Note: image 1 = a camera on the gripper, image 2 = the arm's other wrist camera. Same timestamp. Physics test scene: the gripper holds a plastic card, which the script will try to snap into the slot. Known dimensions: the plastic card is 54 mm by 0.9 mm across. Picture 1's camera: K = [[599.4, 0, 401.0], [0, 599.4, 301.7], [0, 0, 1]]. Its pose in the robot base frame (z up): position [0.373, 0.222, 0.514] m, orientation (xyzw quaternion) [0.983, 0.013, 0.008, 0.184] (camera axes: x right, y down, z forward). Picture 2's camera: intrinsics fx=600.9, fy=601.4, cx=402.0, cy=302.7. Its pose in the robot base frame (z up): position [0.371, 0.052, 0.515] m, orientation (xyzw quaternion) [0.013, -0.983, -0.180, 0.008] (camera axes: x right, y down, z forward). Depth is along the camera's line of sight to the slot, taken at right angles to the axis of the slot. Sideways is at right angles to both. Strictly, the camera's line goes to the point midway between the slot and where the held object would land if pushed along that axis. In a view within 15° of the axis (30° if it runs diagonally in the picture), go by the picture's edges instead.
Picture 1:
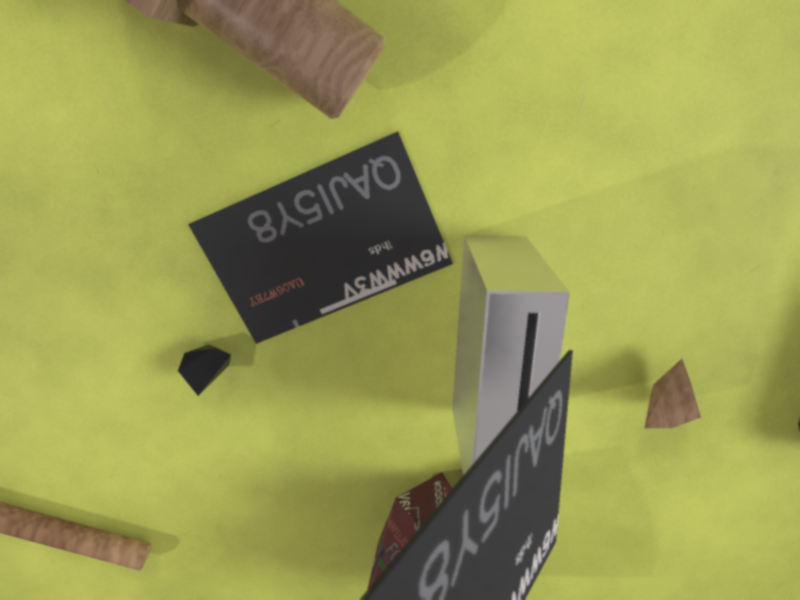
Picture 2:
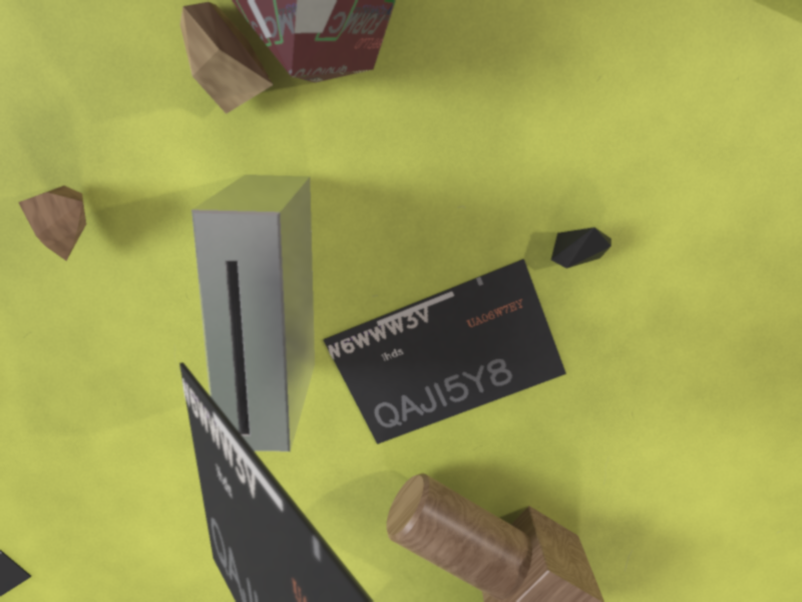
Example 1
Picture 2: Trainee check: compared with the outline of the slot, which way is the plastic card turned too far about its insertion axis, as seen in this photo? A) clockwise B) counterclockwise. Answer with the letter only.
B
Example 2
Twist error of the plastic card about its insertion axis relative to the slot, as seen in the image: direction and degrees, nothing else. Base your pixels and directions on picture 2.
counterclockwise 3°
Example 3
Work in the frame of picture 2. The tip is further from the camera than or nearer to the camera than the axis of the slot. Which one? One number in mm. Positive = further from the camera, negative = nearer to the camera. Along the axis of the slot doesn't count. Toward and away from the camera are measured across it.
8.5
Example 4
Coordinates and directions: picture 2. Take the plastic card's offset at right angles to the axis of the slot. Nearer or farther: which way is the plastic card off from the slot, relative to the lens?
Farther
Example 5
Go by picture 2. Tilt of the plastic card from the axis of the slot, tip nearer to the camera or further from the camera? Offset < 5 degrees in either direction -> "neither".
Further
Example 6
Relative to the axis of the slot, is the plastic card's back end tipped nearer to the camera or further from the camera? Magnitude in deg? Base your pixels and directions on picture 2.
Nearer, 20 degrees
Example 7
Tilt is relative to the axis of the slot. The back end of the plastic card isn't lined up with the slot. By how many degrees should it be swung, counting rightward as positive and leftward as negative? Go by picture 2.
-28°
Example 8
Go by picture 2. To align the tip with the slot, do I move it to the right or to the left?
Left
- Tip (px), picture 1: (562, 452)
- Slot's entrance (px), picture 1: (523, 398)
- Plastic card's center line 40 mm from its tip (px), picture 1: (489, 565)
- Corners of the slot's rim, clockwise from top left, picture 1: (528, 313), (539, 313), (519, 474), (509, 474)
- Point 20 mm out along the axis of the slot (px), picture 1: (538, 435)
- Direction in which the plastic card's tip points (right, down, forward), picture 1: [0.54, -0.33, 0.77]
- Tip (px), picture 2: (198, 466)
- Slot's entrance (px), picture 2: (238, 352)
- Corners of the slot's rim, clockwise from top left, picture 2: (225, 260), (237, 261), (249, 435), (239, 434)
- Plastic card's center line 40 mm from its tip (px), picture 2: (263, 571)
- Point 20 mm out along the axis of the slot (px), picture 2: (219, 385)
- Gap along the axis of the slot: 41.3 mm
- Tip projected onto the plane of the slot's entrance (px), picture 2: (240, 382)
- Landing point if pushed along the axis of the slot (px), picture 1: (526, 370)
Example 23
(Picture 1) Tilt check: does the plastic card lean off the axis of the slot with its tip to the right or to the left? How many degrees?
Right, 31 degrees
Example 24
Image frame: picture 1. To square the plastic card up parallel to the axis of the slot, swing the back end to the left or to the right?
Right
